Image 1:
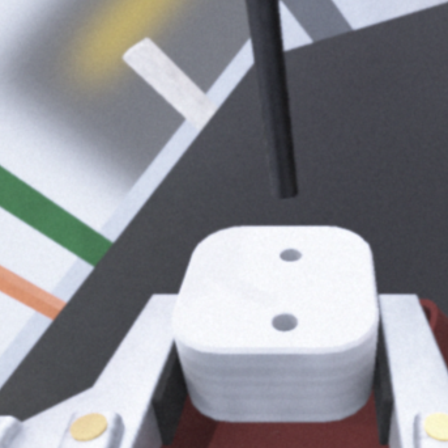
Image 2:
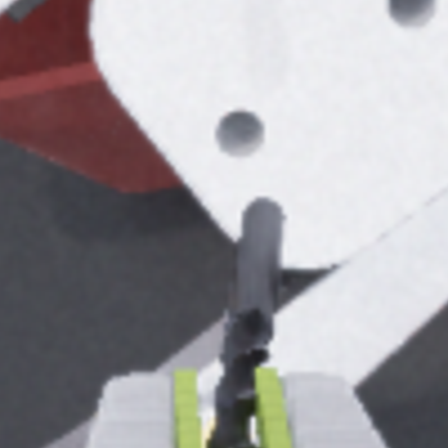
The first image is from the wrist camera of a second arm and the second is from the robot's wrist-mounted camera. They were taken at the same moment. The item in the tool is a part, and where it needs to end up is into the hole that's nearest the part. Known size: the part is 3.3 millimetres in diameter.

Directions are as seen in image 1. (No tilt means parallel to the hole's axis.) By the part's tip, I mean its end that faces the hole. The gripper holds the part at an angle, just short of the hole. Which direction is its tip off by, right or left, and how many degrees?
Right, 3 degrees
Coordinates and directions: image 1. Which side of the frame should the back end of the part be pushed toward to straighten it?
Right
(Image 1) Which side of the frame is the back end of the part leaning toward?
Left
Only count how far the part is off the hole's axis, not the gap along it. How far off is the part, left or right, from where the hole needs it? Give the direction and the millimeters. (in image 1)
1.1 mm right
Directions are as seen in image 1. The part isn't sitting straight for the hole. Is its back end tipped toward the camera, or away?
Toward
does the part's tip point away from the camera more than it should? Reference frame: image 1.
yes
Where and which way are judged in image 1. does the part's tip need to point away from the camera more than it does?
no
